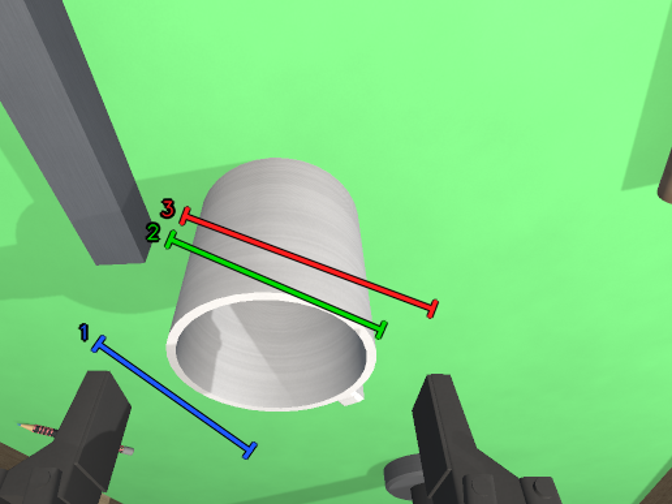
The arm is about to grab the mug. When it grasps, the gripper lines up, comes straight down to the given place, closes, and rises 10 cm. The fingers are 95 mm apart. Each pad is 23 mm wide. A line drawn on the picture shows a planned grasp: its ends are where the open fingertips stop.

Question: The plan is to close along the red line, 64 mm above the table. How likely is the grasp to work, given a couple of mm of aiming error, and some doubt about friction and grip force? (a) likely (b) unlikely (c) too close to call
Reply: b
